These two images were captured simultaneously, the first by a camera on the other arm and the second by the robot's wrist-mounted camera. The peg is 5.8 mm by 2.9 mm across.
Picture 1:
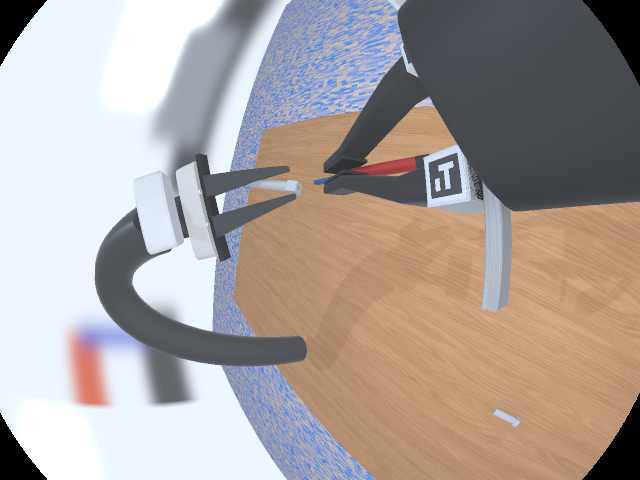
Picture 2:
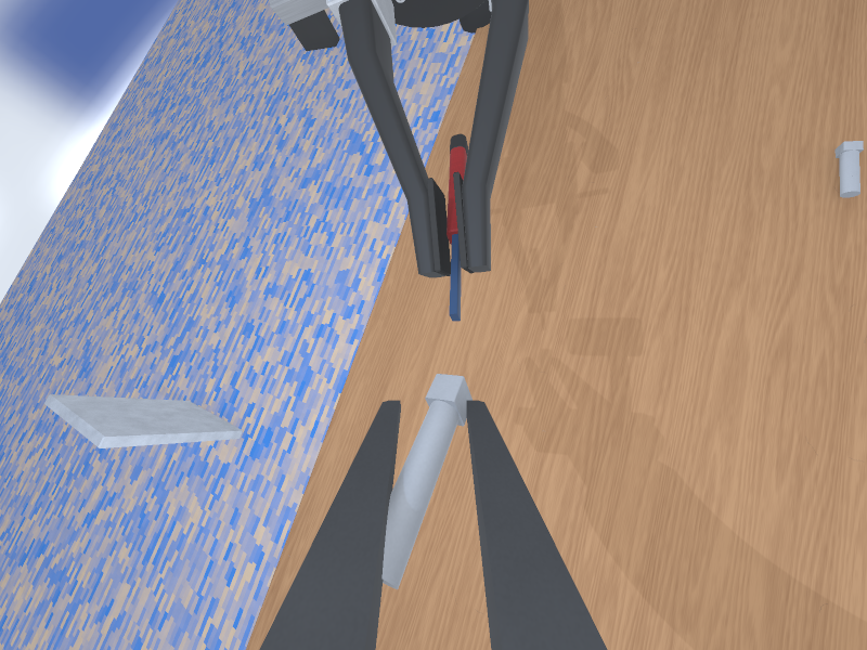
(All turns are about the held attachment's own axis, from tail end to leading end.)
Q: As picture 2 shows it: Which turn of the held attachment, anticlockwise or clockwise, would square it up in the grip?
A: Clockwise
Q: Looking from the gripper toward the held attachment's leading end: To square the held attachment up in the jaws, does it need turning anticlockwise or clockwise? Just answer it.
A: Clockwise
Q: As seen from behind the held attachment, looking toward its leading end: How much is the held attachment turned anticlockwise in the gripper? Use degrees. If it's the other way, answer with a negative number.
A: 19
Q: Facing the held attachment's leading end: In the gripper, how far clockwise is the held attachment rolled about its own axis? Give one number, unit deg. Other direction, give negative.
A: 19
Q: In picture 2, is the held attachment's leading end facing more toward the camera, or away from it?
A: Away
